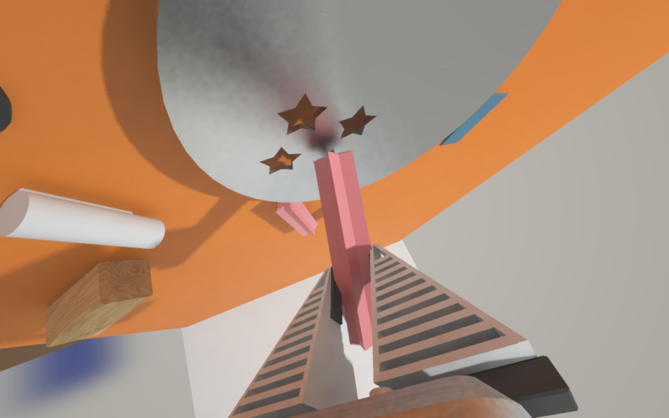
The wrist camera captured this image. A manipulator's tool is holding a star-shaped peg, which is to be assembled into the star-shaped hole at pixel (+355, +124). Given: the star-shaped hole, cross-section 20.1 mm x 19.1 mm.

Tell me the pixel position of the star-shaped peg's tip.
(334, 156)

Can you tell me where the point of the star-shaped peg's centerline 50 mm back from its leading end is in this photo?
(353, 258)

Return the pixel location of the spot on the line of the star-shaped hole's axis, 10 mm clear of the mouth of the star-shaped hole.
(365, 141)

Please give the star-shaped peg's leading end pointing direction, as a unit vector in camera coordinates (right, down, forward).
[-0.18, -0.98, 0.11]

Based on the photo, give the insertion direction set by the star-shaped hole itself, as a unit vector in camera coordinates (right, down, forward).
[-0.38, -0.86, 0.33]

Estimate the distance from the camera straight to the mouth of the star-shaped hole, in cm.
11.2 cm

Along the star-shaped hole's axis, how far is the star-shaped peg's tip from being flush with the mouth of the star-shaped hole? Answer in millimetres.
4 mm

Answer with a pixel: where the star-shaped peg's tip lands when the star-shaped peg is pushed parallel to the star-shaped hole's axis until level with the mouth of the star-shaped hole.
(330, 149)

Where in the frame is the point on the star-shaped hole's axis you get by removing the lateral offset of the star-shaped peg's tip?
(360, 131)

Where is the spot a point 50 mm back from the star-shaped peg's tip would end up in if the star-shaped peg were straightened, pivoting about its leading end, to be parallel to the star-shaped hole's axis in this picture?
(379, 250)

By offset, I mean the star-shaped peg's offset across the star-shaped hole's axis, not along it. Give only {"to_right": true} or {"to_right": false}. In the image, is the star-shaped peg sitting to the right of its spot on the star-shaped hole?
{"to_right": false}

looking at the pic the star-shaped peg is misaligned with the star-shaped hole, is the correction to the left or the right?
to the right

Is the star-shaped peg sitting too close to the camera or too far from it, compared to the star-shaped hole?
Too far

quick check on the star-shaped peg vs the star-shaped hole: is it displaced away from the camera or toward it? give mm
away from the camera, 8 mm

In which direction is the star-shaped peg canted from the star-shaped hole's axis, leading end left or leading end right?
Right

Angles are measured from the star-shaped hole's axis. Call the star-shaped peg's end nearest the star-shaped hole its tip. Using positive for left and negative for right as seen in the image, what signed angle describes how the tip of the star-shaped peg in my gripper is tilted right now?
-16°

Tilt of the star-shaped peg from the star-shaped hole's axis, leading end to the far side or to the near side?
Near side
